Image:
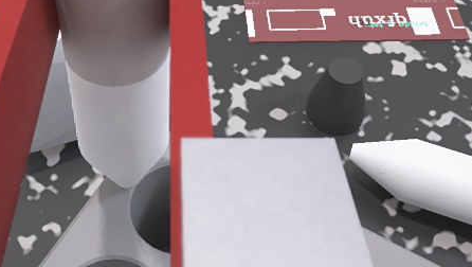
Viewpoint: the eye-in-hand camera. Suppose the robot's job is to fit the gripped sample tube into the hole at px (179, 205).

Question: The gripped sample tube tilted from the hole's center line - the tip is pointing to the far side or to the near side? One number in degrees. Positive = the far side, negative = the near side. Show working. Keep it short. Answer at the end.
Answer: If it were straight, the gripped sample tube would be seen about 31° from end-on
It's seen about 31° from end-on
Its upper end leans 31 - 31 = 0°
=> 0

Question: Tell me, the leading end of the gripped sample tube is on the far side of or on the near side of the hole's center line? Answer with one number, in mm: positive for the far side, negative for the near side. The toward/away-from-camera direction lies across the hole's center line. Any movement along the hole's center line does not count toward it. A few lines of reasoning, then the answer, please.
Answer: Tip at (126, 178), hole at (179, 205)
Gap along the axis ≈ 1.9 mm
Pushed straight in, it lands at (127, 182)
Its miss has a component of 24.8 px to the far side
Scale that way ≈ 3.83 px/mm
Offset = 24.8 / 3.83 = 6.5 mm
=> 6.5

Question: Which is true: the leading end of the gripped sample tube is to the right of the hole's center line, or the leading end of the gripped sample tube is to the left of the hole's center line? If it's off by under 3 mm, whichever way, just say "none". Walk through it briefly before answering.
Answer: Tip at (126, 178), hole at (179, 205)
Gap along the axis ≈ 1.9 mm
Pushed straight in, it lands at (127, 182)
Its miss has a component of 51.4 px left
Scale that way ≈ 4.27 px/mm
Offset = 51.4 / 4.27 = 12.0 mm
=> left

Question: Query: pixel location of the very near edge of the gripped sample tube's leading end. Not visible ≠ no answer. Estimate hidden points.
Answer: (126, 188)

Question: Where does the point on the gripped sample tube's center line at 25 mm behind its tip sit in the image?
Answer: (122, 116)

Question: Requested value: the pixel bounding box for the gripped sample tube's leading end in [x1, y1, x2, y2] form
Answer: [116, 169, 137, 188]

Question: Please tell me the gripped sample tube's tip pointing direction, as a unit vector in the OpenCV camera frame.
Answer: [0.00, 0.70, 0.72]

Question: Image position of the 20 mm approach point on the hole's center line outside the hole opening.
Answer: (180, 158)
